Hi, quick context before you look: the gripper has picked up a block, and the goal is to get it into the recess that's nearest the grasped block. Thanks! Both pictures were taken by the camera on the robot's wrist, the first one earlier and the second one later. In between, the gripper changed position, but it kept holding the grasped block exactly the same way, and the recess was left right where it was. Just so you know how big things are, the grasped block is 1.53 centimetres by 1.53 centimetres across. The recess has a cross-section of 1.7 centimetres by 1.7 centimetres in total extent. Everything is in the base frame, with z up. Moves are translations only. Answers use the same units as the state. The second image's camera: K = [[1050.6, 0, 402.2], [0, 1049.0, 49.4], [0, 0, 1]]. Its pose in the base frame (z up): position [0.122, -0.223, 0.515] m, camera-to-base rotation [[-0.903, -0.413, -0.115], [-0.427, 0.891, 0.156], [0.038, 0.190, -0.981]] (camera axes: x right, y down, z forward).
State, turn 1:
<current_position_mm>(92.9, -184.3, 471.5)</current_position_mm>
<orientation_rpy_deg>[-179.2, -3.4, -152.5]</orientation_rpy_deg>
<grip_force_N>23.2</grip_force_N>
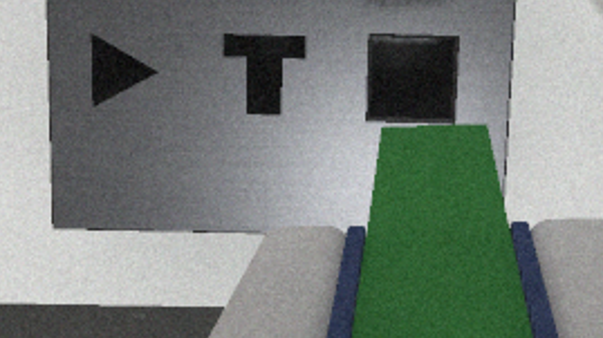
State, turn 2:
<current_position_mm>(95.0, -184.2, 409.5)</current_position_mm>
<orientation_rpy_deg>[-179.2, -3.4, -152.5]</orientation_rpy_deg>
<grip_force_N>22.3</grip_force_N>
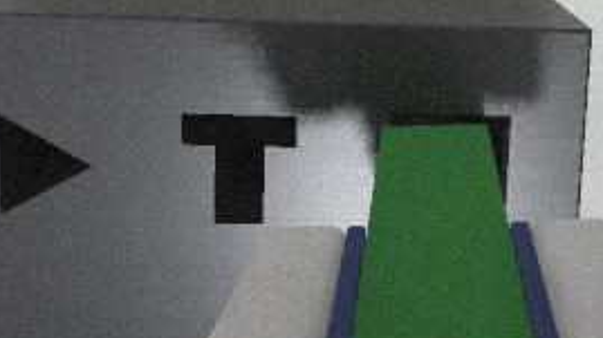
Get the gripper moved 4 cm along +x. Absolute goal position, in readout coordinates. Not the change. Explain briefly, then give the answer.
Now at (95.0, -184.2, 409.5)
Move by (40.0, 0.0, 0.0)
x: 95.0 + 40.0 = 135.0
y: -184.2 + 0.0 = -184.2
z: 409.5 + 0.0 = 409.5
Answer: (135.0, -184.2, 409.5)
